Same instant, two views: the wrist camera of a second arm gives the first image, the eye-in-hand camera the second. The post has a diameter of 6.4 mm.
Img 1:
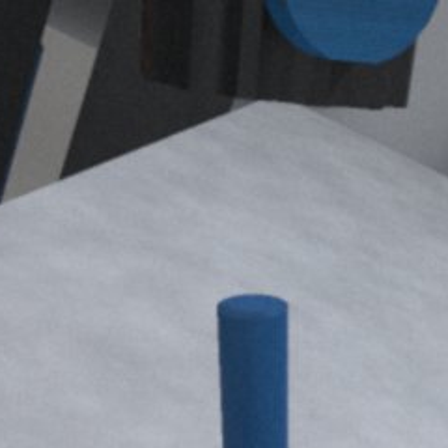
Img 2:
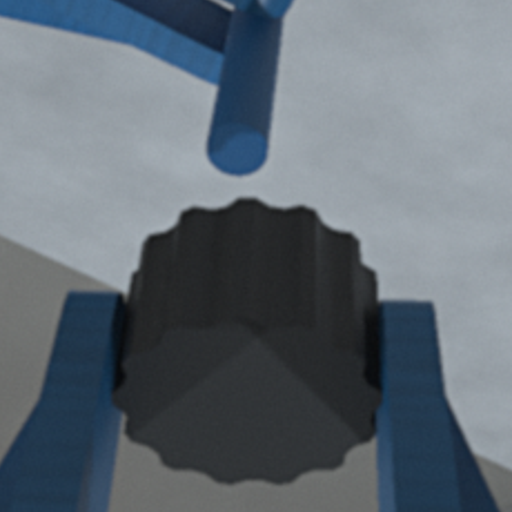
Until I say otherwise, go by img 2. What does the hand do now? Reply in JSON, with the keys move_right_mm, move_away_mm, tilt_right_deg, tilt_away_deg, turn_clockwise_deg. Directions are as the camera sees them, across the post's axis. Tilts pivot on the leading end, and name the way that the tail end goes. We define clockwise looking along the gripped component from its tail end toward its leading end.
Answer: {"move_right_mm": -3.5, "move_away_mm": -3.1, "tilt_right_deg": -3, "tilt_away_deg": -7, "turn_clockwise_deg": 0}
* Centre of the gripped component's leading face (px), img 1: [274, 89]
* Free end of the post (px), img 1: [252, 306]
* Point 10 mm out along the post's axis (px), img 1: [250, 193]
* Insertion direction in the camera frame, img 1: [0.00, 0.87, 0.50]
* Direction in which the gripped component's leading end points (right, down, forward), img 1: [-0.10, 0.90, 0.43]
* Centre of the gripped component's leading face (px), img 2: [254, 287]
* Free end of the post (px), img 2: [236, 150]
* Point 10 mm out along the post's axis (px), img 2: [227, 207]
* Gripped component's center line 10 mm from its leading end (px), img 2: [249, 373]
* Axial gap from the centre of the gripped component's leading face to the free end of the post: 17.7 mm
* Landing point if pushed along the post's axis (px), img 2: [267, 179]
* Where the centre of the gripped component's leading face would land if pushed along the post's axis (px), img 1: [276, 290]

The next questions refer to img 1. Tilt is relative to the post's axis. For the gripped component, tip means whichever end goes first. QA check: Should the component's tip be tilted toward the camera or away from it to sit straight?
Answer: The tip should be tilted 4.1° away from the camera.
